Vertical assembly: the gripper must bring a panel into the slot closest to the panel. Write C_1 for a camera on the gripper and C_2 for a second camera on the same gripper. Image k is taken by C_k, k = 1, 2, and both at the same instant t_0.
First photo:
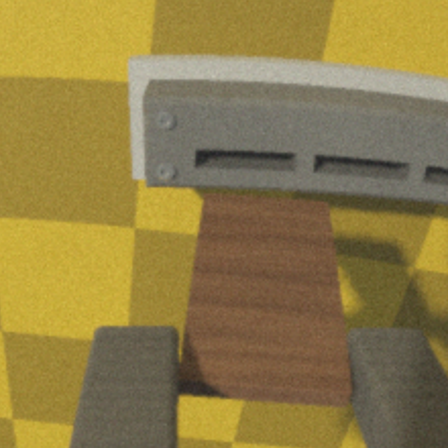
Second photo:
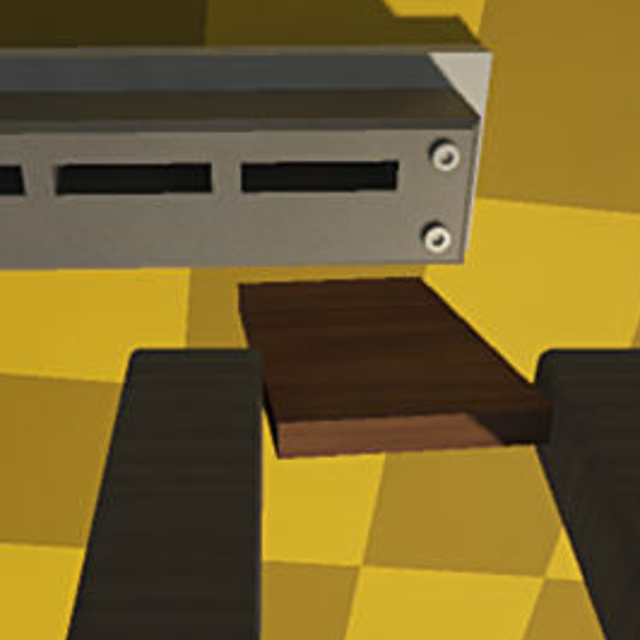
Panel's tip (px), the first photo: [265, 204]
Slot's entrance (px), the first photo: [245, 160]
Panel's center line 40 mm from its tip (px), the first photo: [264, 362]
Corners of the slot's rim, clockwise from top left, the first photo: [195, 149], [297, 153], [295, 171], [194, 168]
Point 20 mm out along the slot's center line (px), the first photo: [251, 191]
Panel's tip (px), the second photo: [329, 292]
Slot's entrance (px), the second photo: [319, 176]
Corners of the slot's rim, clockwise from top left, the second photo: [240, 162], [399, 160], [397, 191], [241, 193]
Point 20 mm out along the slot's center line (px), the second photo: [331, 220]
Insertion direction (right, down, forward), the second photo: [-0.03, -0.55, 0.83]
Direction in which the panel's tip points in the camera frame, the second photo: [-0.10, -0.41, 0.91]
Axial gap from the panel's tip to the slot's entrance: 35.3 mm
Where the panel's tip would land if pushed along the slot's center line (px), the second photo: [310, 201]
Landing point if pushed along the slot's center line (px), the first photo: [252, 145]

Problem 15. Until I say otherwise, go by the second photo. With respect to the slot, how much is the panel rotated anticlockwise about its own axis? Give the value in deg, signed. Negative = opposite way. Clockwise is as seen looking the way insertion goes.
0

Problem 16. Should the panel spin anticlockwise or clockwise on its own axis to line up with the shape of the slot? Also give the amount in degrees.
0°

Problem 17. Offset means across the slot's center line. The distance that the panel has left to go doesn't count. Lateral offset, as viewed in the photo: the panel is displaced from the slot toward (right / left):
Left

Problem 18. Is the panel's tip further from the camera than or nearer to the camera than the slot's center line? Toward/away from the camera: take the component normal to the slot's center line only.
Further

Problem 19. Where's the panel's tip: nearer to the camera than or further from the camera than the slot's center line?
Further

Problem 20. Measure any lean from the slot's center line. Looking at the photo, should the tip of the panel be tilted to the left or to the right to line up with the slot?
To the right.

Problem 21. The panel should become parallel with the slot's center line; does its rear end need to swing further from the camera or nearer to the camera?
Further

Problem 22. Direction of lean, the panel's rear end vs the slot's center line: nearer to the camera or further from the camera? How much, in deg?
Nearer, 8°

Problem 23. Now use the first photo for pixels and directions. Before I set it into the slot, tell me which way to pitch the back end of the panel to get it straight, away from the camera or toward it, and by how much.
Toward the camera by 8°

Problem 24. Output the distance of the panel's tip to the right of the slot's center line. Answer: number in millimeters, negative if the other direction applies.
2.4

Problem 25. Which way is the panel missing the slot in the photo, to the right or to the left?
It's missing it to the right.
